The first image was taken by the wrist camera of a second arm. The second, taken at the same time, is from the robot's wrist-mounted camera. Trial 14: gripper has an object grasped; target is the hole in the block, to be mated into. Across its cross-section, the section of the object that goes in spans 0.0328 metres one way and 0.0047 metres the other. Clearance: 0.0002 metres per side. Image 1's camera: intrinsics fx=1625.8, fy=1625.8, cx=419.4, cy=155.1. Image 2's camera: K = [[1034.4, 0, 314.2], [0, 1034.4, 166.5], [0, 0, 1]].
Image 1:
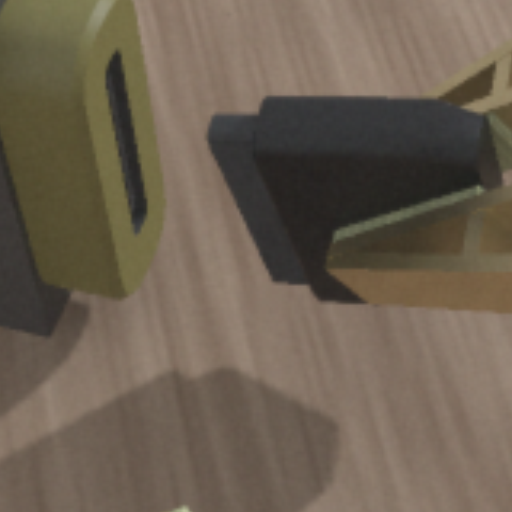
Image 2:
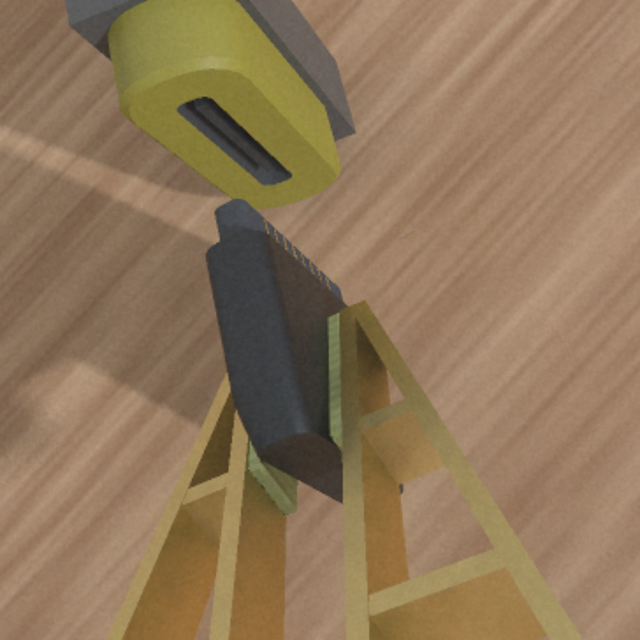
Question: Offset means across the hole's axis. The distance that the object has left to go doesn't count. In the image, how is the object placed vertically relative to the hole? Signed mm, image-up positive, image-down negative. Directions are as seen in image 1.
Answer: -4 mm
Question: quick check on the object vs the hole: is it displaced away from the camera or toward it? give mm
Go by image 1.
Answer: away from the camera, 6 mm
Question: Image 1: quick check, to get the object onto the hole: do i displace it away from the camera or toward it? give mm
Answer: toward the camera, 6 mm
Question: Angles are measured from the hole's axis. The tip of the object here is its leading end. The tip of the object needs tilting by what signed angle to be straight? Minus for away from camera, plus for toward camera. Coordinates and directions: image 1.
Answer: +7°
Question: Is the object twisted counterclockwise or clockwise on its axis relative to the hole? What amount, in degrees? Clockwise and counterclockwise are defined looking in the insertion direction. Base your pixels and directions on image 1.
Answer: 4° counterclockwise
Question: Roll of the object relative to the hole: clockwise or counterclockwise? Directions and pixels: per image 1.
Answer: Counterclockwise
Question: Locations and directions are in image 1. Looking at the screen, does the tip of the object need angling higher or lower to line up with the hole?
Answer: Higher
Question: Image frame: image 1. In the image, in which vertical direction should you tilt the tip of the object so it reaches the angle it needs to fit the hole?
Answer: Up
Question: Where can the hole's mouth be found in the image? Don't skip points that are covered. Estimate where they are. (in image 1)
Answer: (127, 147)
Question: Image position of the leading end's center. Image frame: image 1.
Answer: (245, 202)
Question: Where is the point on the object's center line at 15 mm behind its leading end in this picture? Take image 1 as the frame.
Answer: (357, 206)
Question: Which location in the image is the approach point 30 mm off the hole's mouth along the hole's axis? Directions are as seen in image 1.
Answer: (356, 196)
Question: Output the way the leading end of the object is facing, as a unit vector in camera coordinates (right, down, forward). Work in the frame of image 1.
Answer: [-0.97, -0.02, 0.25]
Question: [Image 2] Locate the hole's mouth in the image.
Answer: (239, 145)
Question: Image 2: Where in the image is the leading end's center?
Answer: (281, 253)
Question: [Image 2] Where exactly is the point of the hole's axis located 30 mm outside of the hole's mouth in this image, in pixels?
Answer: (284, 345)
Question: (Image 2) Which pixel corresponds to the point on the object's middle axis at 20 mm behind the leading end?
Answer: (312, 378)
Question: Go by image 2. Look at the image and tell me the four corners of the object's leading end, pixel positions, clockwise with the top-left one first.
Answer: (209, 209), (240, 194), (342, 290), (316, 302)
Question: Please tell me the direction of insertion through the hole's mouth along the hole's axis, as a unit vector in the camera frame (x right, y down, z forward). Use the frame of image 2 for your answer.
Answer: [-0.23, -0.88, 0.41]
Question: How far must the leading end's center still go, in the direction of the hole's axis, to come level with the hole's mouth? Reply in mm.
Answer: 15 mm
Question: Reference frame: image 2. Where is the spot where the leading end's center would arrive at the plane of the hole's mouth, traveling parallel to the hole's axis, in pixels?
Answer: (260, 160)
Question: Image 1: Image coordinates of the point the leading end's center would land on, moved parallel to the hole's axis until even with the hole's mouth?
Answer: (135, 178)
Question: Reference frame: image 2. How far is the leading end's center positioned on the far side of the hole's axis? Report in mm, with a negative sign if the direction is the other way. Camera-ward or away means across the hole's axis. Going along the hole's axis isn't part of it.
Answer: 6
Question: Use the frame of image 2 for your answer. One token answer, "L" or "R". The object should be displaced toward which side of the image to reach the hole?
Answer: L
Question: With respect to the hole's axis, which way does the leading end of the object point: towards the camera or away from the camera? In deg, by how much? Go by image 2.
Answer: 12° away
